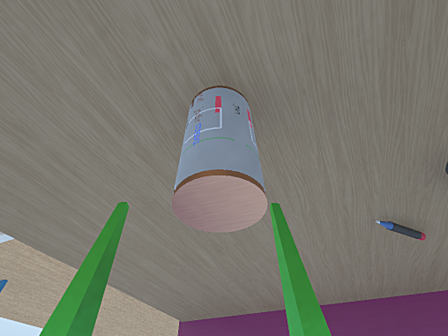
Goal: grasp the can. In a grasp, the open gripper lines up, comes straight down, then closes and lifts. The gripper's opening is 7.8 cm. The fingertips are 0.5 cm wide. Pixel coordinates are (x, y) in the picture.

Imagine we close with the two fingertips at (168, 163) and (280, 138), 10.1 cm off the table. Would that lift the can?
No.
